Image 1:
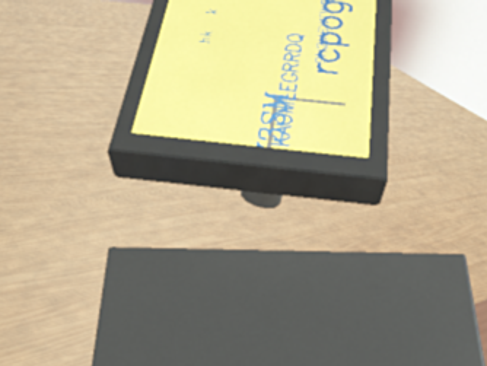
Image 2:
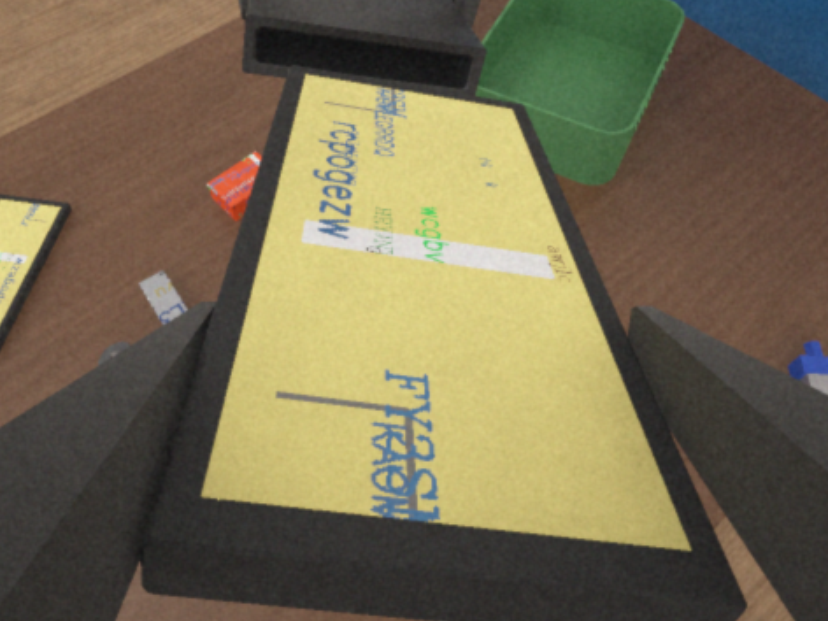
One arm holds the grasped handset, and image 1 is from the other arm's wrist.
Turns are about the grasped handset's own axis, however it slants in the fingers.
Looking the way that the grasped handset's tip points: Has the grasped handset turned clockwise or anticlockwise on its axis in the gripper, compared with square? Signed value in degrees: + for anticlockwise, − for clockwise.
-9
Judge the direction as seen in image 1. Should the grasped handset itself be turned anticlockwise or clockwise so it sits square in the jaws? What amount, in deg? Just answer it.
9 degrees clockwise
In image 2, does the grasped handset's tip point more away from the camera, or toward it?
away
